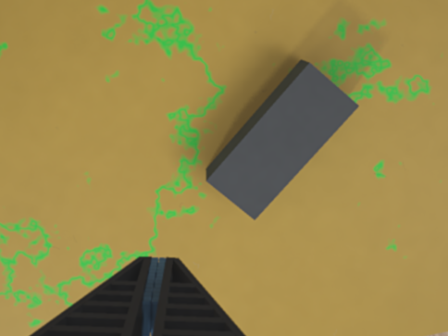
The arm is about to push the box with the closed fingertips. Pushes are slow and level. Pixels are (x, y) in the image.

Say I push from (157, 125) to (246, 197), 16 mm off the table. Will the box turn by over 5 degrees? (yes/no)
yes
